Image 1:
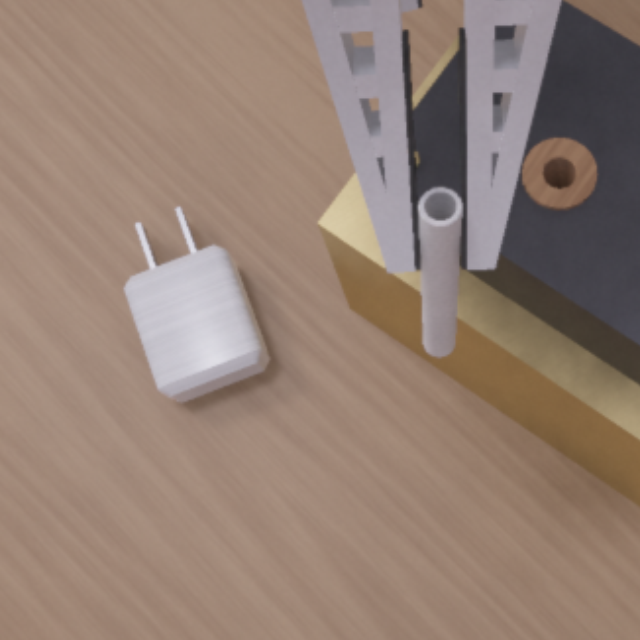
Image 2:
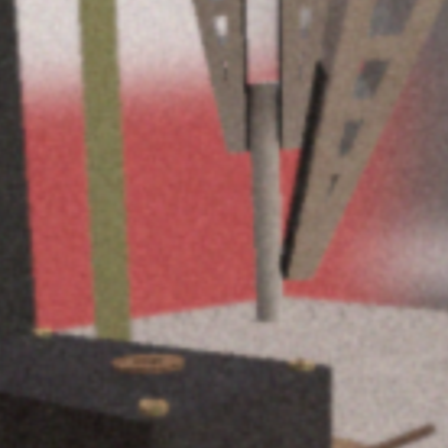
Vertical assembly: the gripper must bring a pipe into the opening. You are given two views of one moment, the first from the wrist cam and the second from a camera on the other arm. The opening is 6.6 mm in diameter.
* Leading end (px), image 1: (439, 341)
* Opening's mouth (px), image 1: (559, 172)
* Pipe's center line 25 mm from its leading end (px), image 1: (439, 289)
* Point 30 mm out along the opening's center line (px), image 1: (578, 104)
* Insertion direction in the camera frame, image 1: [0.04, 0.20, 0.98]
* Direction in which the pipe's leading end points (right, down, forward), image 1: [0.03, 0.33, 0.94]
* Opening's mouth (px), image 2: (147, 360)
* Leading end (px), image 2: (270, 319)
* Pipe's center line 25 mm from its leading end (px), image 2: (266, 214)
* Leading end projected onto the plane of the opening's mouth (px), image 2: (270, 330)
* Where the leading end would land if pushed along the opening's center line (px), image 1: (439, 345)
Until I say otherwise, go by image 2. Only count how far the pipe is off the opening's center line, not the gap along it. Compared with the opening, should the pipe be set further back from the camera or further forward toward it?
Further forward
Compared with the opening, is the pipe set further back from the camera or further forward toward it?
Further back
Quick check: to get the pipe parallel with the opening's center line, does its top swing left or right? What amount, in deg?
1° right
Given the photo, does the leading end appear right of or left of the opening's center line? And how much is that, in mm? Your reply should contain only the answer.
26.9 mm right
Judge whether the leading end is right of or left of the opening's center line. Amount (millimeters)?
26.9 mm right
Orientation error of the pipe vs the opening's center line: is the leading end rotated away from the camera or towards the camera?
Away
